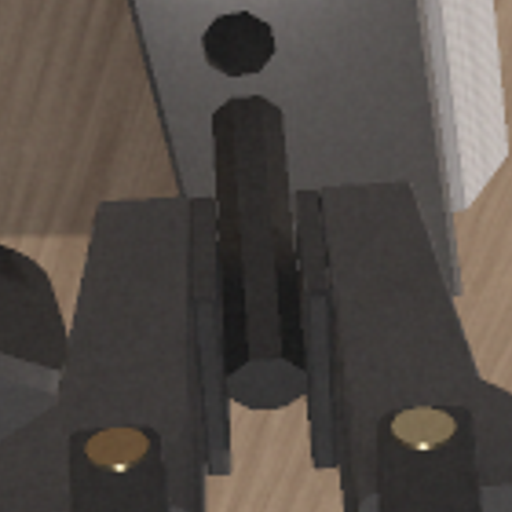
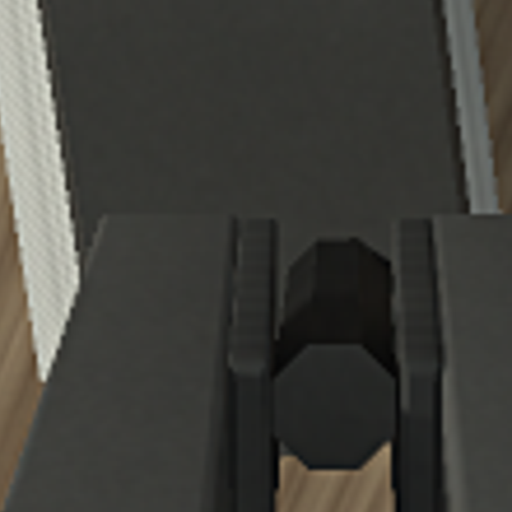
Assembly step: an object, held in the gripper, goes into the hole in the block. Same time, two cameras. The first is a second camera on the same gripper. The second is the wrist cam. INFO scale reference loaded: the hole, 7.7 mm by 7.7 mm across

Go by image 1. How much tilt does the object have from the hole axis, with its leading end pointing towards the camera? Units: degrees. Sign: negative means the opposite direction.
9
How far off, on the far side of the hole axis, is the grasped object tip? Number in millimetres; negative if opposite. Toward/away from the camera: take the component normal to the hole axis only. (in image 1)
3.3
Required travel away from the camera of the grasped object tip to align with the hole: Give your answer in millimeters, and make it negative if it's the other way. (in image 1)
-3.3
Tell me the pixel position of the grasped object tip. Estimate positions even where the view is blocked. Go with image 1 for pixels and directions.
(247, 122)
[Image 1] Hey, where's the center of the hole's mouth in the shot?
(238, 44)
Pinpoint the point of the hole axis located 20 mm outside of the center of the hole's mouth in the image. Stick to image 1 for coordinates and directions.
(244, 153)
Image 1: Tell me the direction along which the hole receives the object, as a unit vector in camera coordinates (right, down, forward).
[-0.04, -0.70, 0.71]
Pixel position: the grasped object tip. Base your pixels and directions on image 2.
(338, 290)
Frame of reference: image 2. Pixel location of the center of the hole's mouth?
(343, 287)
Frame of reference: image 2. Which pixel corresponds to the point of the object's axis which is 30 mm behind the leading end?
(334, 386)
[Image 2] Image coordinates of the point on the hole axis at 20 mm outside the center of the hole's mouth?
(344, 386)
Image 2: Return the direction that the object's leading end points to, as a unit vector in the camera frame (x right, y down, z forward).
[0.01, 0.01, 1.00]
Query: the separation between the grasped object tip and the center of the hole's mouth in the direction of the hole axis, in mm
9.9 mm
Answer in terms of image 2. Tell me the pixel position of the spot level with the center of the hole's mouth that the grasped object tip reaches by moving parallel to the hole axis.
(337, 246)
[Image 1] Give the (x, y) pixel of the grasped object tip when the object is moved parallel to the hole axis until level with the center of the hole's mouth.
(244, 71)
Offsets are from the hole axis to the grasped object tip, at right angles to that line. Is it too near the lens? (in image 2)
Yes
